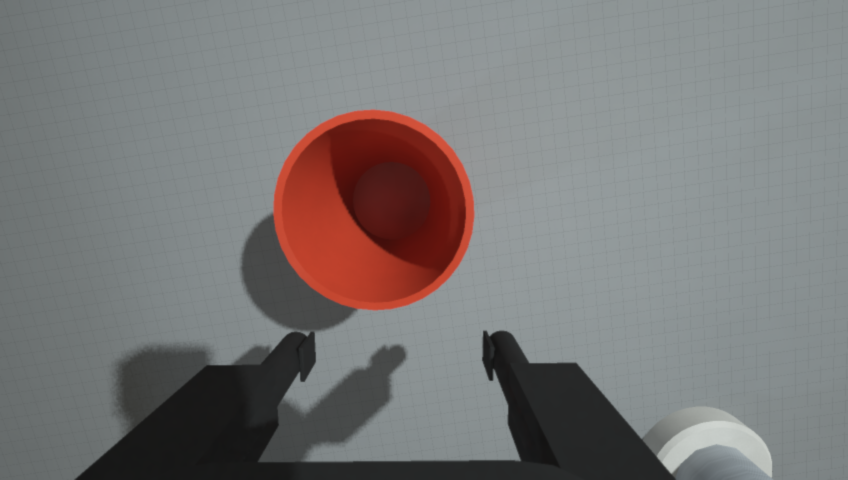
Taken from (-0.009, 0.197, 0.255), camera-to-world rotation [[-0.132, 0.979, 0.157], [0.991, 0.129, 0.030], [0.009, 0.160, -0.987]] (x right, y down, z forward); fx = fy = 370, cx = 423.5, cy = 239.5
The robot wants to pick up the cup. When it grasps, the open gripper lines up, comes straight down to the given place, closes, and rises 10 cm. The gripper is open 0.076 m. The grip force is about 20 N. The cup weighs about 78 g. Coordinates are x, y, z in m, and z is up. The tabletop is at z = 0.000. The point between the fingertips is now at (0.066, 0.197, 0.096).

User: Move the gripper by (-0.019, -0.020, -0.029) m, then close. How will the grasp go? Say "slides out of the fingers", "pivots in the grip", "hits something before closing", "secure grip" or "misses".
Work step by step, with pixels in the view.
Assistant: Open fingertips: (296, 283) and (440, 282)
Their height above the table: 0.067 m
Way in: clear.
The fingers overlap it by 0.033 m from their tips.
They meet a corner or a slope.
That's too steep for friction to hold.
Answer: slides out of the fingers
